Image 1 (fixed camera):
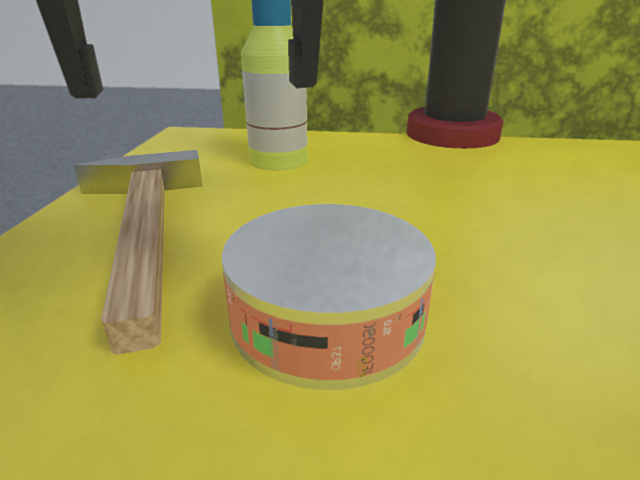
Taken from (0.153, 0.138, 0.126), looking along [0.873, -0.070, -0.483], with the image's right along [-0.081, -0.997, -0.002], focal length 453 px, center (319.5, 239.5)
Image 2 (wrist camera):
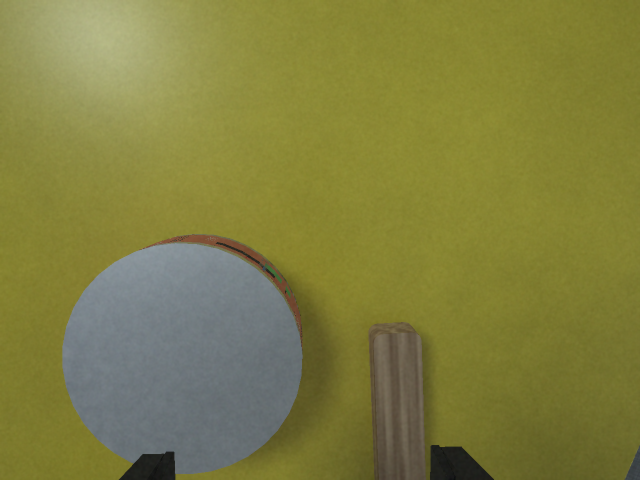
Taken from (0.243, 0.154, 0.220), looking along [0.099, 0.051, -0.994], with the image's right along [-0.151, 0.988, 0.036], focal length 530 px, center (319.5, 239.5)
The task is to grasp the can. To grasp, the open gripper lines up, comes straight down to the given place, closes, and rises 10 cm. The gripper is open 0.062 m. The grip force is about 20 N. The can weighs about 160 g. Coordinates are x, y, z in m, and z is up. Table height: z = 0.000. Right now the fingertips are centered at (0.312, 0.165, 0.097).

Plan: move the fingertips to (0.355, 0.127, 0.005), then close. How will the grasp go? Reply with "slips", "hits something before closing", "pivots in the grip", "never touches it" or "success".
slips

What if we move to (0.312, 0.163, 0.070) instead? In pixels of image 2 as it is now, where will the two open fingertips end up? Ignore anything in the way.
(191, 423) and (402, 418)

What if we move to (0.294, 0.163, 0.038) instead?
(215, 333) and (392, 330)

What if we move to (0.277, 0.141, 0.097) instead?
(89, 322) and (354, 318)
